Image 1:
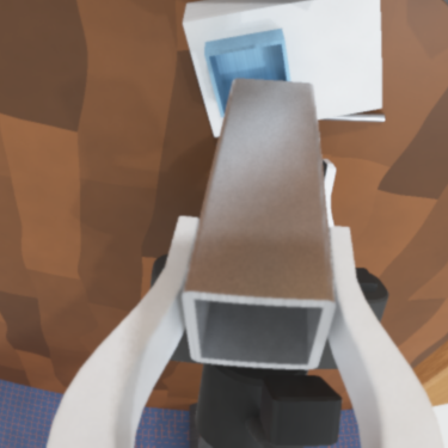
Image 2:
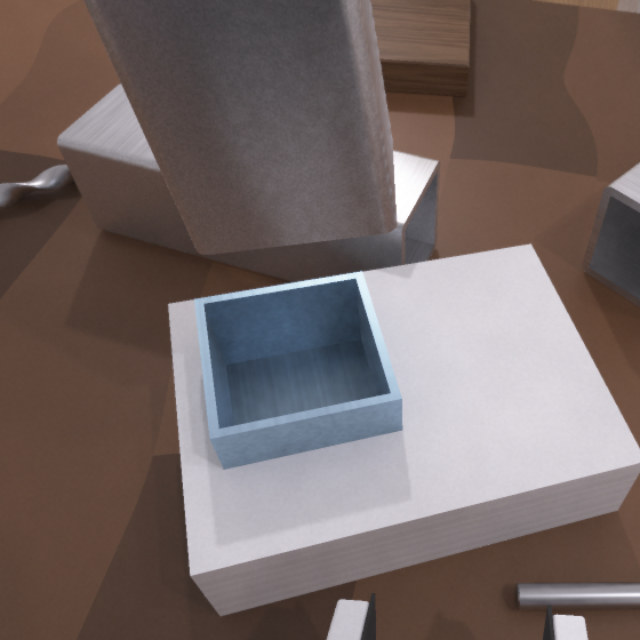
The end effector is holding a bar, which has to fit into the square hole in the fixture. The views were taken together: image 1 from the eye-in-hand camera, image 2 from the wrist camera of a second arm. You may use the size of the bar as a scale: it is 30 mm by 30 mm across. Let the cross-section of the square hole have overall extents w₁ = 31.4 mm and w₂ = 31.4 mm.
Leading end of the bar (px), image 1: (271, 116)
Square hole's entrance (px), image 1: (251, 80)
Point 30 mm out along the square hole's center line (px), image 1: (255, 122)
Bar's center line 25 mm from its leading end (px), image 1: (268, 154)
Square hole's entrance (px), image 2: (293, 346)
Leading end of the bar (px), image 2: (302, 189)
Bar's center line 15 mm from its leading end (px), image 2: (275, 95)
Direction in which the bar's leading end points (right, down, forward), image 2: [0.08, 0.65, 0.76]
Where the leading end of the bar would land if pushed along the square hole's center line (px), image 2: (323, 326)
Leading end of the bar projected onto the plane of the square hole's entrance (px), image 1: (264, 70)
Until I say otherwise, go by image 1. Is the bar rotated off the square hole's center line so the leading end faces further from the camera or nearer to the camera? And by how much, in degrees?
7 deg further
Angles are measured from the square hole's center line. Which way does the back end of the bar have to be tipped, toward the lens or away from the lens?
Away from the lens
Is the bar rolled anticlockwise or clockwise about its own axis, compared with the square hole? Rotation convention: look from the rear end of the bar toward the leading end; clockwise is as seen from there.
Clockwise
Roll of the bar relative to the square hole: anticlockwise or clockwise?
Clockwise
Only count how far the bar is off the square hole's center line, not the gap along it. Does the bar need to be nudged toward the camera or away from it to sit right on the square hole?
Away from it
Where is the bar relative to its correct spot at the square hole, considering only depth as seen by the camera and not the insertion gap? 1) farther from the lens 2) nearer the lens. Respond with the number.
2
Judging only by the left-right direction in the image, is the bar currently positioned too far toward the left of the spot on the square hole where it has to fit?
No
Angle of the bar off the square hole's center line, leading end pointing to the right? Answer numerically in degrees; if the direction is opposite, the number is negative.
6
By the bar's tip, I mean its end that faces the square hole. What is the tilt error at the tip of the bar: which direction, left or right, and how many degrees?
Right, 6°
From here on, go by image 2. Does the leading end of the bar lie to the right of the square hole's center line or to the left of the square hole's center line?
Right
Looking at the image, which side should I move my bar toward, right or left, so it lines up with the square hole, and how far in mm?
Left, 6.5 mm
